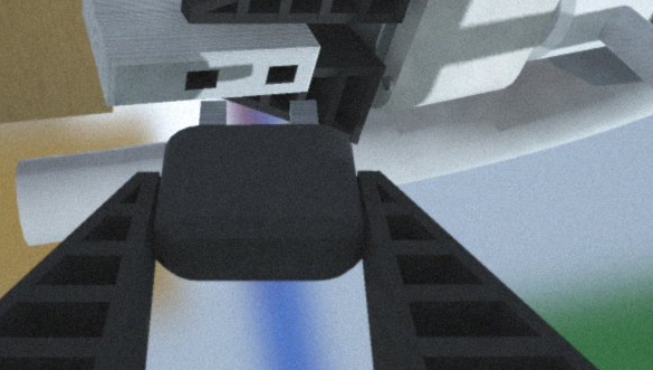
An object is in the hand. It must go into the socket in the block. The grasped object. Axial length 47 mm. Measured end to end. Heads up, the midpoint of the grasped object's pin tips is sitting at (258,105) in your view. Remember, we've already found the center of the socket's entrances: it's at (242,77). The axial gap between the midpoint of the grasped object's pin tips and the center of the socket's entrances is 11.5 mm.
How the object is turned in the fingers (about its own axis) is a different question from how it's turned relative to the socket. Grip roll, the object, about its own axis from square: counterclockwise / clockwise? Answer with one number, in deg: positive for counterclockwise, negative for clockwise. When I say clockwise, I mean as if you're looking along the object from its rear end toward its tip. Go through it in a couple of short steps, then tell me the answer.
Across its tip, its midline runs from (201,105) to (315,105)
Square in the fingers, that would run from (201,105) to (315,105)
So it's rolled about 0°
Answer: 0
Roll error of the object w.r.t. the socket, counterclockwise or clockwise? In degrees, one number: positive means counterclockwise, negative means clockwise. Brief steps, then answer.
Across its tip, its midline runs from (201,105) to (315,105)
Matched to the socket, that would run from (201,97) to (313,113)
So it's rolled about 10° counterclockwise
Answer: 10
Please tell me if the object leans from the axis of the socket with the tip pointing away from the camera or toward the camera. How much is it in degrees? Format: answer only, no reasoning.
Away, 9°
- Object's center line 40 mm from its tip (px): (258,230)
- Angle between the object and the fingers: 0°
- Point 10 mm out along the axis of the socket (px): (254,102)
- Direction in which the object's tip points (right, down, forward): [0.00, -0.69, 0.73]
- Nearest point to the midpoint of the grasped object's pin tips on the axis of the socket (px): (256,106)
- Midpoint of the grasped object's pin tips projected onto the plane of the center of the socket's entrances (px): (244,76)
